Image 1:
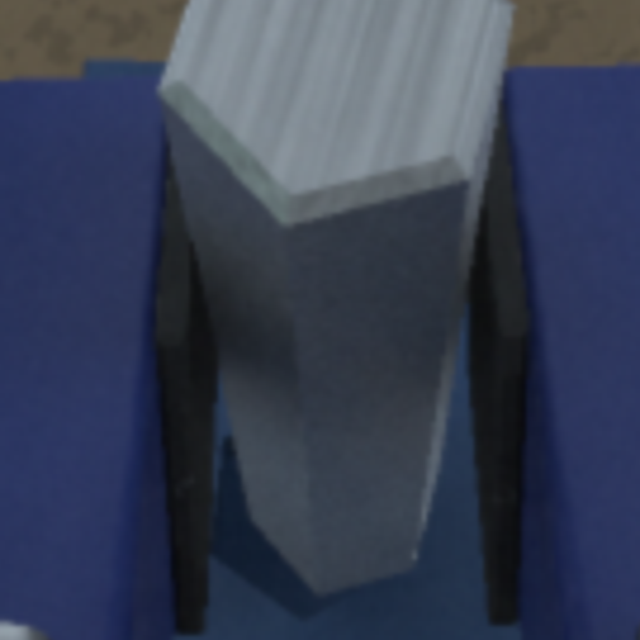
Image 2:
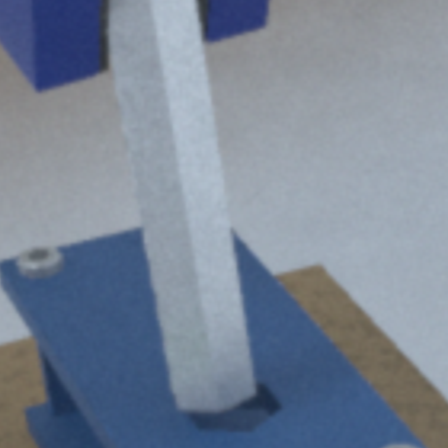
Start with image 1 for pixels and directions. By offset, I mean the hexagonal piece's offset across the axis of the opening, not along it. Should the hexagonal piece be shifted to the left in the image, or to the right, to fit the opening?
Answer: It should be shifted to the left.
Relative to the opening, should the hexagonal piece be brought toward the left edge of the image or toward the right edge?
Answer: It should be brought toward the left edge.
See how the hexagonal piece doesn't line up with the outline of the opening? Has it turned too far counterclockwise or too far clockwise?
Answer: clockwise
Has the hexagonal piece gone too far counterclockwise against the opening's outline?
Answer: No
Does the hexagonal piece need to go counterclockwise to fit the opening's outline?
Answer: Yes
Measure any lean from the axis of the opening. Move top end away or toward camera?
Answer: away
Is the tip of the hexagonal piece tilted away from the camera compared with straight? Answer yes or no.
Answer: yes
